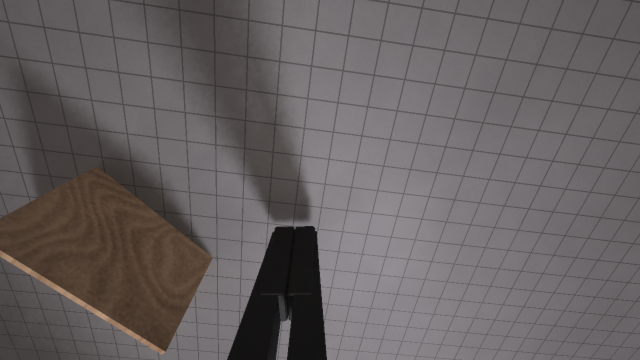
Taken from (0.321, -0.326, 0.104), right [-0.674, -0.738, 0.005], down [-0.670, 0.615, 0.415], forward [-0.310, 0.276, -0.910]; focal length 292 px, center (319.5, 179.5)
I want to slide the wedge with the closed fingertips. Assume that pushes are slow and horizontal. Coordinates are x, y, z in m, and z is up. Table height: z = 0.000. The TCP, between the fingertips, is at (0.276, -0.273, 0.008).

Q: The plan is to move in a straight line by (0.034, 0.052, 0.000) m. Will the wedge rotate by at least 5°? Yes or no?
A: Yes
